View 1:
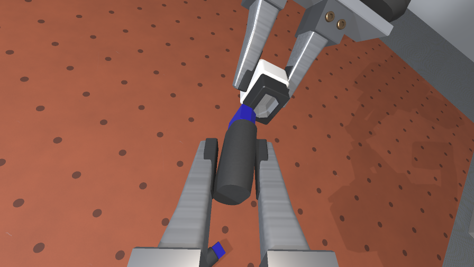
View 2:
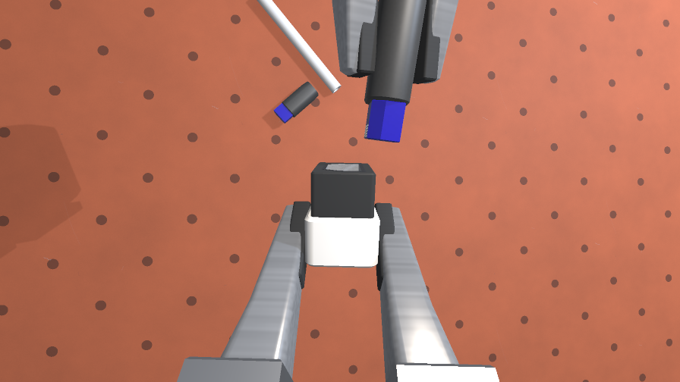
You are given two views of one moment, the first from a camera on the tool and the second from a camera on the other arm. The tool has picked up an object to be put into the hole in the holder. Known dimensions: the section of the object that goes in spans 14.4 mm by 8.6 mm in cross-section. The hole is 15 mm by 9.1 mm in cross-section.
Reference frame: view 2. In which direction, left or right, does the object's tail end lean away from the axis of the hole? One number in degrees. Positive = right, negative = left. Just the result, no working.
6.1
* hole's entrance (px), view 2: (343,167)
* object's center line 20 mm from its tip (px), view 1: (238,148)
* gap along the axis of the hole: 7 mm
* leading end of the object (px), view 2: (379,140)
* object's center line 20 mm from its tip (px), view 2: (391,67)
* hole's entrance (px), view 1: (265,107)
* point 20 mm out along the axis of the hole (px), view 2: (345,90)
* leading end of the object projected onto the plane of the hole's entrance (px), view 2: (378,165)
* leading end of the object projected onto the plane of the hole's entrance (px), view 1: (243,107)
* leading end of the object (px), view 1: (243,116)
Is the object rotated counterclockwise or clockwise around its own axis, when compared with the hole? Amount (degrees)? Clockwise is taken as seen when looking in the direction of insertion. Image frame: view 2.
0.1 deg counterclockwise
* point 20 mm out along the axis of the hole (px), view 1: (269,136)
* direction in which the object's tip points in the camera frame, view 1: [0.12, -0.72, 0.68]
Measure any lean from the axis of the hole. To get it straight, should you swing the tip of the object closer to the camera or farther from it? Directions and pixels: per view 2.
farther
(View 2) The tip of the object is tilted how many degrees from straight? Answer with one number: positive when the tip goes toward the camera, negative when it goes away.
+2.3°
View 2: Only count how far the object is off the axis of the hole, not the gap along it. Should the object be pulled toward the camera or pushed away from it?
pulled
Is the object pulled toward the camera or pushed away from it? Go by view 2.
pushed
